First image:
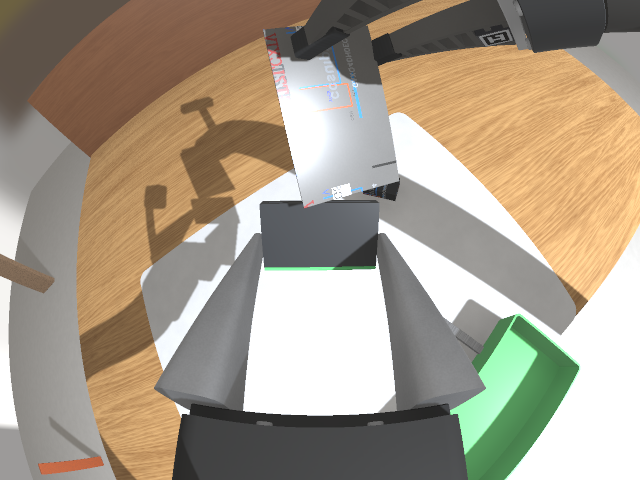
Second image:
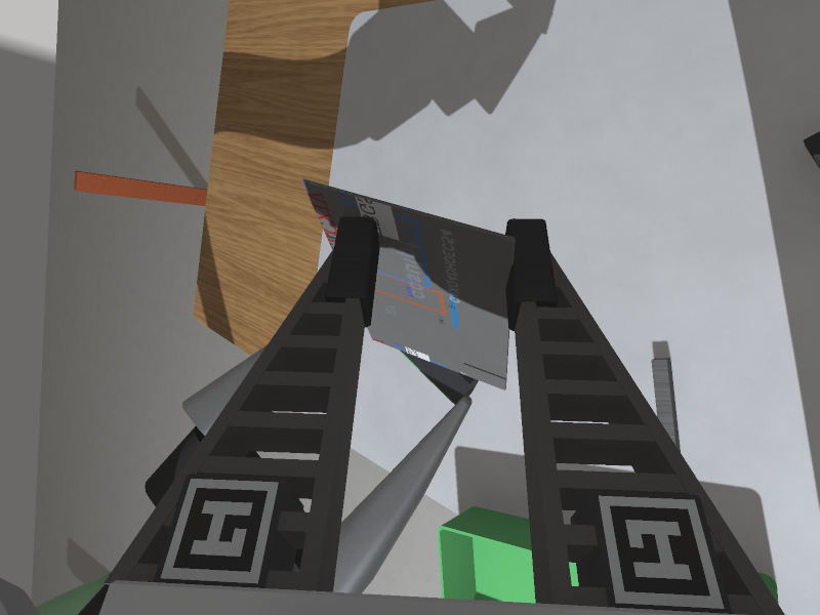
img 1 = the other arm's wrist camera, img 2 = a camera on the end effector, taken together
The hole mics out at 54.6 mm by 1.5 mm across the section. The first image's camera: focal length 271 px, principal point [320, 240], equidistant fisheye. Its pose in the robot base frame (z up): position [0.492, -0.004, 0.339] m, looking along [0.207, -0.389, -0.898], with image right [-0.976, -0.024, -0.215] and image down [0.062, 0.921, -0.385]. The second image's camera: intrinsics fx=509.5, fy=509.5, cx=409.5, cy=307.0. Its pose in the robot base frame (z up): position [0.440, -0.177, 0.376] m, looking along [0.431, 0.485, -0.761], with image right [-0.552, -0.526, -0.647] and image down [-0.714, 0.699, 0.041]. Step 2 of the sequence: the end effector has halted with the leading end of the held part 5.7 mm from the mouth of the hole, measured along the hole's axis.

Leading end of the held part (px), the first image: [355, 193]
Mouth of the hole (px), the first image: [319, 201]
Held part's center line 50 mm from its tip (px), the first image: [334, 92]
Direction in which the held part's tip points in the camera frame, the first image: [0.21, 0.91, 0.36]
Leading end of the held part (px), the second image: [436, 363]
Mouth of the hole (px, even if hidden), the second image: [419, 321]
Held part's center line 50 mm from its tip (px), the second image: [419, 291]
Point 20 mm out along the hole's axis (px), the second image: [423, 300]
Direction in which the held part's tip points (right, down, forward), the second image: [0.14, 0.51, 0.85]
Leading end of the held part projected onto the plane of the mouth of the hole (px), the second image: [434, 367]
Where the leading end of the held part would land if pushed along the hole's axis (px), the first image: [355, 204]
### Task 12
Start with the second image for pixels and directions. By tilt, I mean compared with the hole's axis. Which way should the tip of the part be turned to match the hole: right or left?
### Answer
Left
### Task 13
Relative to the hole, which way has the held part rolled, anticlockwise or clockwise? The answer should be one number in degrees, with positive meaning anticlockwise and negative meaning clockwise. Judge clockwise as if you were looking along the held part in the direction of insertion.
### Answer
20
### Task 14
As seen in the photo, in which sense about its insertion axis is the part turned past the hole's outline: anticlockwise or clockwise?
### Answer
anticlockwise
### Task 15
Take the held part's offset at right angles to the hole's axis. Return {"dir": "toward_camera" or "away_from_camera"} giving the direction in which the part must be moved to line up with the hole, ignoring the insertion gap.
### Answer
{"dir": "away_from_camera"}
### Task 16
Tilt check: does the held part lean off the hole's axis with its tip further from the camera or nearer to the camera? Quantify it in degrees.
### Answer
Nearer, 4 deg
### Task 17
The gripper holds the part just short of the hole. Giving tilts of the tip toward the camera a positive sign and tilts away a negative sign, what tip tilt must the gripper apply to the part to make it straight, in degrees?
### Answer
-4°
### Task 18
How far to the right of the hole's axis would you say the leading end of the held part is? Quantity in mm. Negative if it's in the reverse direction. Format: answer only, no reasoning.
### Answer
9
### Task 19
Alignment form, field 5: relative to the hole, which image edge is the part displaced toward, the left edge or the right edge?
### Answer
Right edge
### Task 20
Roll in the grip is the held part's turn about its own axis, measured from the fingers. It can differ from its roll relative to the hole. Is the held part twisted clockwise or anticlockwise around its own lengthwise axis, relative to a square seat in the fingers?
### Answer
Clockwise
